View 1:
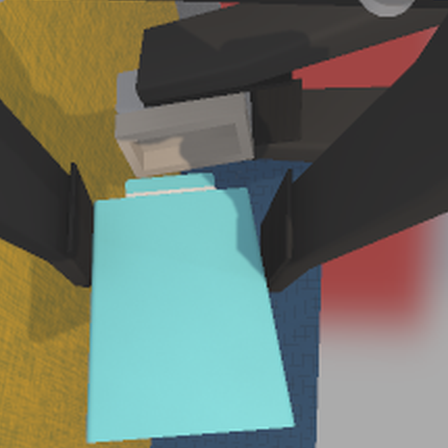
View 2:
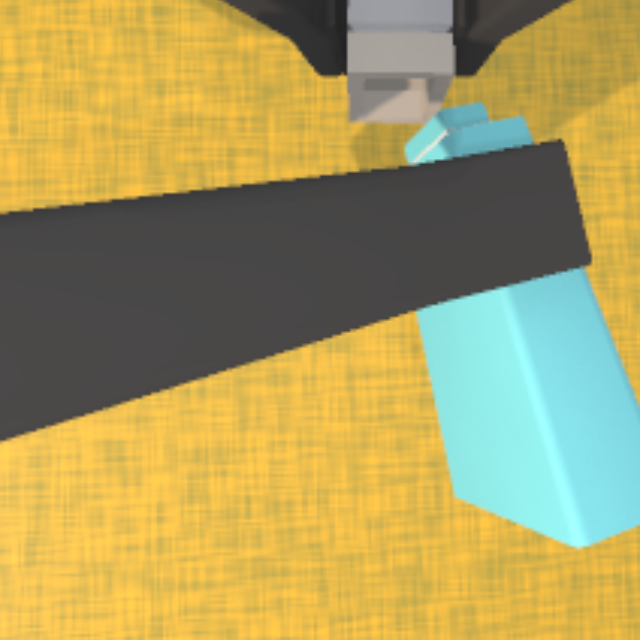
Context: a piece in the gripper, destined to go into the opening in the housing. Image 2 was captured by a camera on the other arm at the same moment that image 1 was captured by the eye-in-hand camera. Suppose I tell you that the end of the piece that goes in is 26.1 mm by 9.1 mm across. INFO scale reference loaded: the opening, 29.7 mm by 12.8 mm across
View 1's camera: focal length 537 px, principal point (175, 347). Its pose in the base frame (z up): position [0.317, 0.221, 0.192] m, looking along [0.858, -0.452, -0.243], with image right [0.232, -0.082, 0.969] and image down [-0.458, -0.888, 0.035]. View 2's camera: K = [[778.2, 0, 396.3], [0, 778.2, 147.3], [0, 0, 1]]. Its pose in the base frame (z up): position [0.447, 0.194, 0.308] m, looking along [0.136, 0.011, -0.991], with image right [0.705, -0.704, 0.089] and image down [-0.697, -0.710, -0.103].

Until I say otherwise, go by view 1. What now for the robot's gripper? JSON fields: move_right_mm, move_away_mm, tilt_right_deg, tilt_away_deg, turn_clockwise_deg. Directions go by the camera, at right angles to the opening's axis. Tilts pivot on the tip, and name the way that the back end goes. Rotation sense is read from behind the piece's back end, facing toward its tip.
{"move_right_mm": 4.9, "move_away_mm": -11.3, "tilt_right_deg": -4, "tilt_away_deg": -14, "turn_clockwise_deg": -13}
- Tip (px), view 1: (169, 181)
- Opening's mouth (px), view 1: (186, 148)
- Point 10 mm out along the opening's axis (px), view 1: (186, 178)
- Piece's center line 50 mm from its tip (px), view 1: (183, 346)
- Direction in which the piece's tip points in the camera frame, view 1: [-0.08, -0.99, 0.07]
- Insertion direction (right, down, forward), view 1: [0.00, -0.95, 0.32]
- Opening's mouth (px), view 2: (395, 100)
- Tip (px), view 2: (440, 125)
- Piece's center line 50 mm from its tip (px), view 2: (510, 366)
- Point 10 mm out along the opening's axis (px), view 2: (396, 150)
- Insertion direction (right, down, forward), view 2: [-0.01, -0.98, 0.22]
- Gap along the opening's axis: 3 mm
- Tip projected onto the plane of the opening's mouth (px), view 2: (440, 111)
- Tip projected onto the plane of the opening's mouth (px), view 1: (169, 173)
